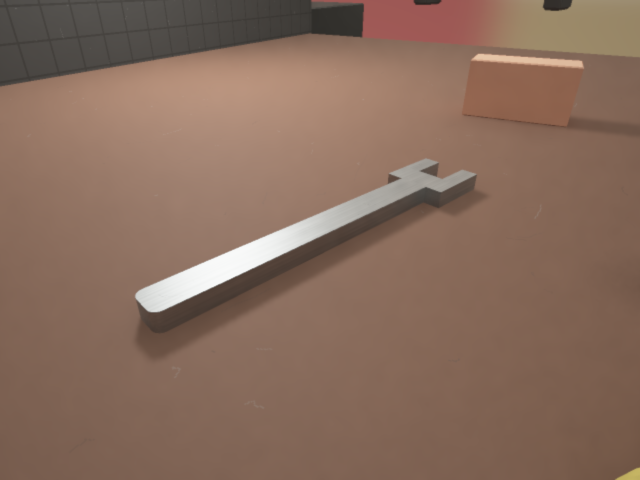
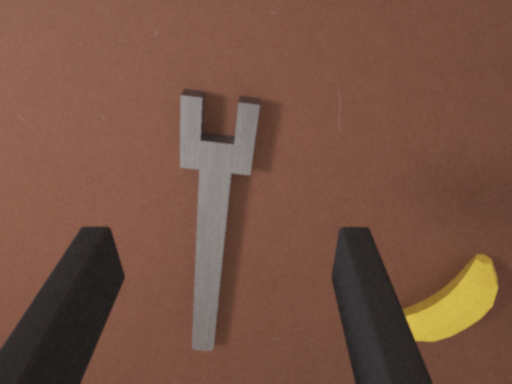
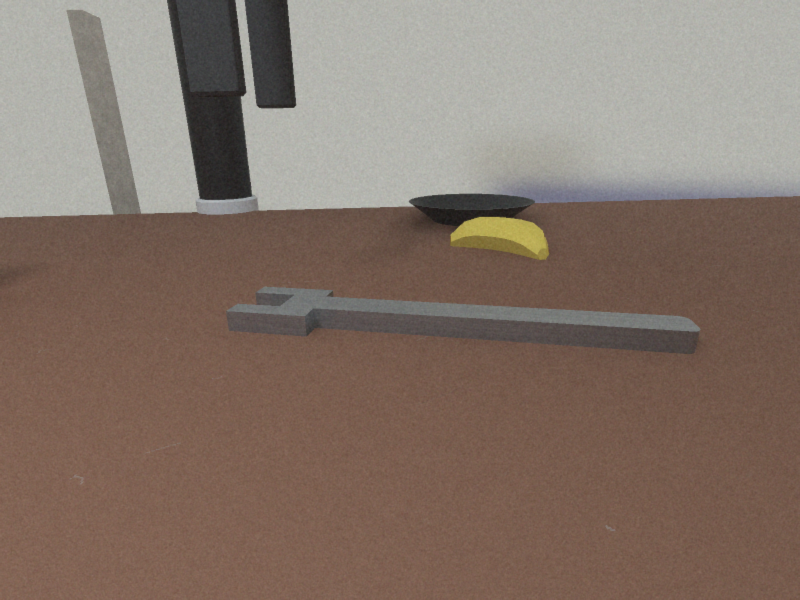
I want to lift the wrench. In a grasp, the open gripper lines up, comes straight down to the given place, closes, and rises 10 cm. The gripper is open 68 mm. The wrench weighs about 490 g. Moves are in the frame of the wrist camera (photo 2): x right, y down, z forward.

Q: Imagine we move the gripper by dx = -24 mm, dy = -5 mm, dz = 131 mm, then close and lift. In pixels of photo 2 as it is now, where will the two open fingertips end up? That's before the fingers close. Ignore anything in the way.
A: (158, 211) and (257, 211)

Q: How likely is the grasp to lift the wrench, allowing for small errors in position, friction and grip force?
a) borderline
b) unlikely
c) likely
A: c
